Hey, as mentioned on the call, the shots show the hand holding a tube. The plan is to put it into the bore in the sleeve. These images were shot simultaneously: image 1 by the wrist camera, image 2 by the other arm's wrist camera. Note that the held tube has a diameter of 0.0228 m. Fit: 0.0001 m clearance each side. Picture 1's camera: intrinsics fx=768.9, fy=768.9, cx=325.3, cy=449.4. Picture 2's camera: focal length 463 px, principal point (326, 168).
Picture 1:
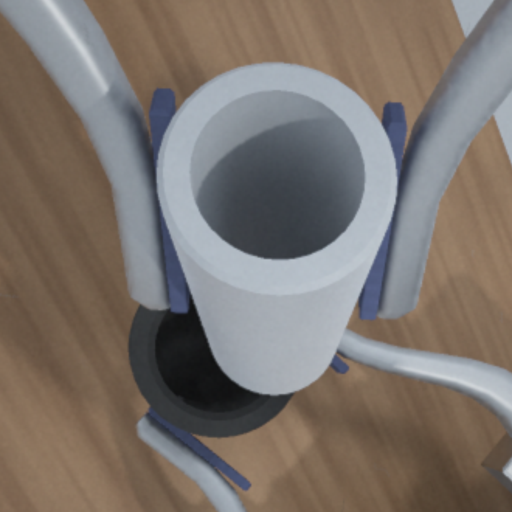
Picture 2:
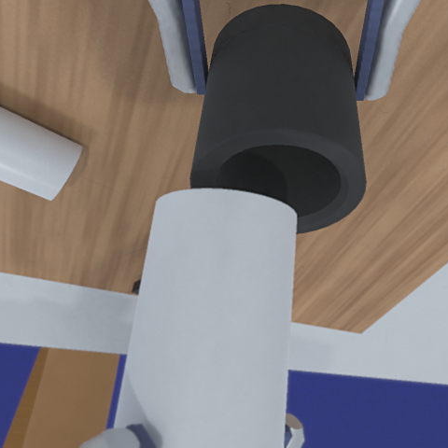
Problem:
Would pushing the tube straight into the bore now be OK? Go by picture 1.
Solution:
No. Tilt the tube's tail end 9.9° right and 12.4° down in the image, pivoting on its leading end. Shift the tube 8.6 mm left and 3.6 mm down in the image. Then guide it straight in.
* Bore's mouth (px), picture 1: (219, 350)
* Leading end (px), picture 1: (274, 330)
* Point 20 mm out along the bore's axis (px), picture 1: (234, 351)
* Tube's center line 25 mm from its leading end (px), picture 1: (275, 289)
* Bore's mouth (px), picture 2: (279, 191)
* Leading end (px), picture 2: (228, 213)
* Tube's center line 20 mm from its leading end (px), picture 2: (212, 342)
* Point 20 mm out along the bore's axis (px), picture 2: (277, 294)
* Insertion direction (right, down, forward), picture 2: [-0.04, -0.78, 0.63]
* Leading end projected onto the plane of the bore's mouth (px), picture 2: (232, 176)
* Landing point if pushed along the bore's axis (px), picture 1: (266, 331)
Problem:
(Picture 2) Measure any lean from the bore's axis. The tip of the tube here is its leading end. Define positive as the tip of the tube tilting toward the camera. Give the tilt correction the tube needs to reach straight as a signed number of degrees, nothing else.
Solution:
-15.8
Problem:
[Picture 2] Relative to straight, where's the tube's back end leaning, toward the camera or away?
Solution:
It's leaning away from the camera.
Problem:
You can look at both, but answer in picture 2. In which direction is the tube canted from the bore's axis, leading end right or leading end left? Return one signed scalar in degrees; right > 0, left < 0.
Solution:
1.8
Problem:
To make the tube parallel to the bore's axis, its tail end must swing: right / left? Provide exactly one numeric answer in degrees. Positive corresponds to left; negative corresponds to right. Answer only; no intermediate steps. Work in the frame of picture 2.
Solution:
-1.8
